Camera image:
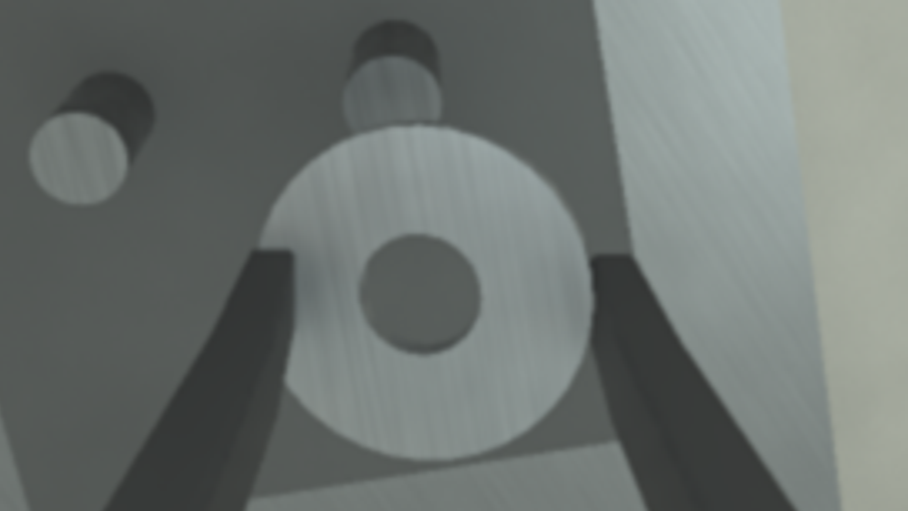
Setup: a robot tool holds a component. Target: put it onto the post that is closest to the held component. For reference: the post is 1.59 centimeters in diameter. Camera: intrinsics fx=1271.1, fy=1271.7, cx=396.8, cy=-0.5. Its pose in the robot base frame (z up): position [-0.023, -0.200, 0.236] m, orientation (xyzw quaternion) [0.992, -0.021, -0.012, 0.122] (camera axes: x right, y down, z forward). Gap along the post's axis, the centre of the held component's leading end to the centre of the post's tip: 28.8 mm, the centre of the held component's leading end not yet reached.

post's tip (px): (392, 103)
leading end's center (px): (424, 284)
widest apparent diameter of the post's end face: 98 px
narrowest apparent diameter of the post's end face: 93 px
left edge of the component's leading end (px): (263, 272)
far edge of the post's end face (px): (391, 150)
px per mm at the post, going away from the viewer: 5.9
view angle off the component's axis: 19°
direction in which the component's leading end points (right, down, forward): [0.16, -0.09, 0.98]
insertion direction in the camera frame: [0.02, -0.24, 0.97]
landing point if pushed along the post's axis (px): (423, 203)
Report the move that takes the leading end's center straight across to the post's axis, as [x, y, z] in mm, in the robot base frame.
[-4.4, 17.4, 0.0]
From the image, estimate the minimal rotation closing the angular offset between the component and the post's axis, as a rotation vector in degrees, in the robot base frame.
[9, 8, 0]
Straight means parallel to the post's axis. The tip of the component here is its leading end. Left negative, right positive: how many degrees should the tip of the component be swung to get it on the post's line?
-8°
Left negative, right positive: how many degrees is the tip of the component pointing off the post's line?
8°
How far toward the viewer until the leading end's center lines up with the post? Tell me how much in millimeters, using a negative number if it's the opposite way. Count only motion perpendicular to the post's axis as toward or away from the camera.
17.1
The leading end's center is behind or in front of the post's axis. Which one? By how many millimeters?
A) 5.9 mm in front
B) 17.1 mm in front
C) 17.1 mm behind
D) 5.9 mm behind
C
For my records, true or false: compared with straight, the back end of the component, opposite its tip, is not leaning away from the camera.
True
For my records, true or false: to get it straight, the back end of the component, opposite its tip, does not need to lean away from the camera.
False
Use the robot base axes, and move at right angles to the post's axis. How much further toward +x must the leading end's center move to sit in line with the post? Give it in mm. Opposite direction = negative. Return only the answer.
-4.4
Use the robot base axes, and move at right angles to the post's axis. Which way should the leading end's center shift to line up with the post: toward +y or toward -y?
+y
